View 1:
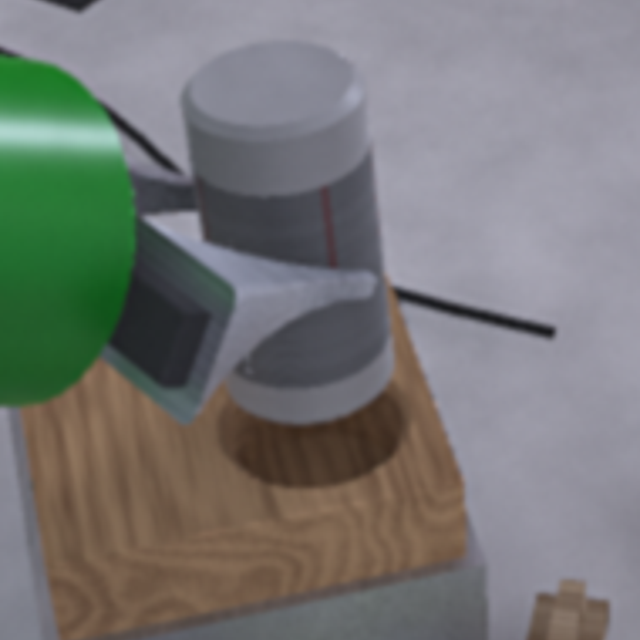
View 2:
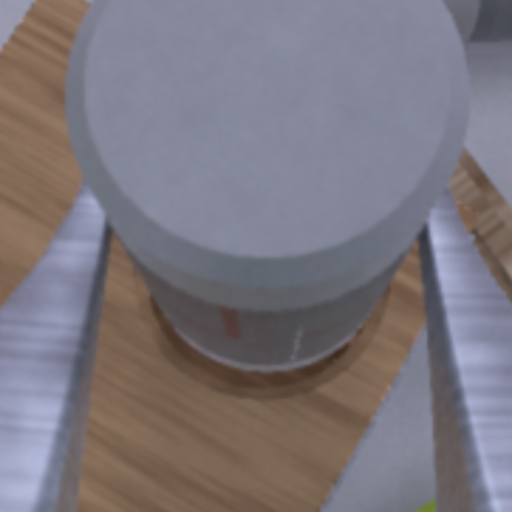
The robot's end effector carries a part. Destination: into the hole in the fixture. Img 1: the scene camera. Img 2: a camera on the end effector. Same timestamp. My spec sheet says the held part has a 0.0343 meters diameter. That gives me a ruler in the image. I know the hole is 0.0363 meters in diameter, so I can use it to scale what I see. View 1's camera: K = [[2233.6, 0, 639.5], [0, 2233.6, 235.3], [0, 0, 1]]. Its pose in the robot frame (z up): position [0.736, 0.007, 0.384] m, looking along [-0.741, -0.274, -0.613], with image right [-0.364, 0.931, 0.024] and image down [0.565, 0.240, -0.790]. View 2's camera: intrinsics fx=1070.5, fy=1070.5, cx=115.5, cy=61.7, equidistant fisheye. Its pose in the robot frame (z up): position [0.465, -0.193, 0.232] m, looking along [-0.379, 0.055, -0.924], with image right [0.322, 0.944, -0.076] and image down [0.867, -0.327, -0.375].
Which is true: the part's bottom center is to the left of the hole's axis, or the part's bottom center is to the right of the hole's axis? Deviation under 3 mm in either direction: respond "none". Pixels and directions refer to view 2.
none

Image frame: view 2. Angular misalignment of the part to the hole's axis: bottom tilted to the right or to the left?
right
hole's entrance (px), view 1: (314, 420)
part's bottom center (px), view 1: (310, 375)
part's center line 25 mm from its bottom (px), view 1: (297, 277)
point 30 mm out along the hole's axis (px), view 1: (304, 309)
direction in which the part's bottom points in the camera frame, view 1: [0.02, 0.82, 0.58]
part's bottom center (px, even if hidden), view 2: (267, 254)
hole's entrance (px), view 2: (263, 271)
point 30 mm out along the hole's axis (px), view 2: (276, 226)
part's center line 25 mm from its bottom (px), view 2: (267, 212)
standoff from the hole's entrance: 12.4 mm
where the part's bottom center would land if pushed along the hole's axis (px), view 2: (262, 271)
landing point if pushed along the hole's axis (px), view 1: (314, 420)
